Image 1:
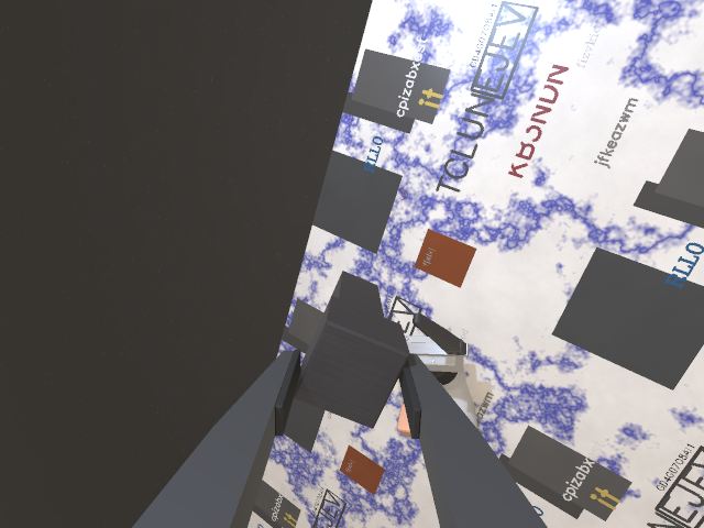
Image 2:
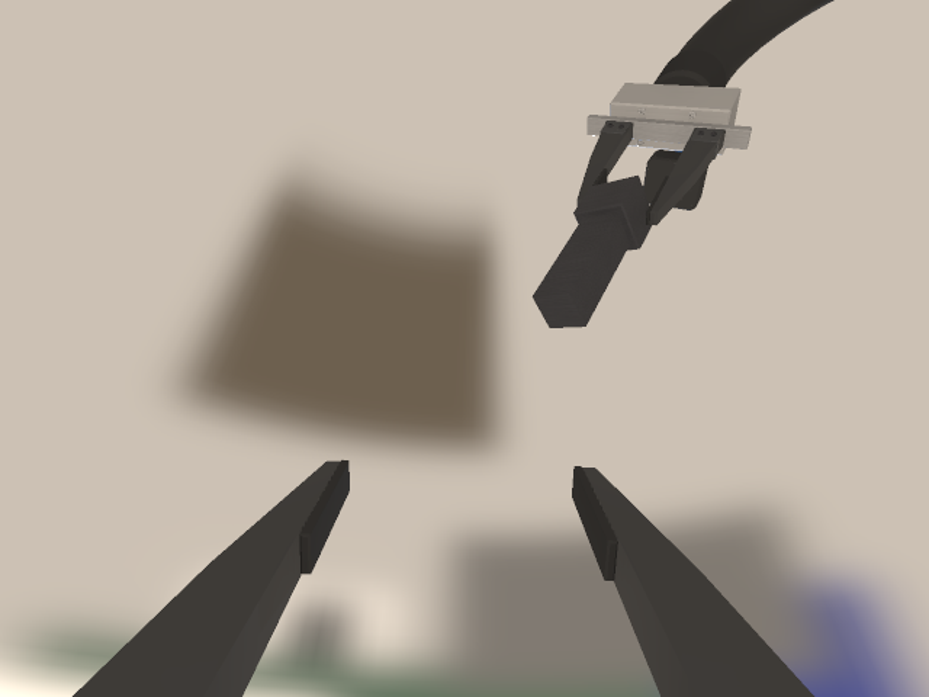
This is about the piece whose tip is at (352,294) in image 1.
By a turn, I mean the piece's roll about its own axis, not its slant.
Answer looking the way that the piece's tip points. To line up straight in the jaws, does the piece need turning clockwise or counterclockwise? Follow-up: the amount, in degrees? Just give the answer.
22° counterclockwise
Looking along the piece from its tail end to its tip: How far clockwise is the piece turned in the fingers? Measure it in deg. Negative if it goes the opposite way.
22
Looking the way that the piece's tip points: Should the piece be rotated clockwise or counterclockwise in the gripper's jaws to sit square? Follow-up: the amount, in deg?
22° counterclockwise
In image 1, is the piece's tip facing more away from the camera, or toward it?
Away
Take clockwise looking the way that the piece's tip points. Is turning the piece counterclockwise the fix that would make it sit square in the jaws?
Yes
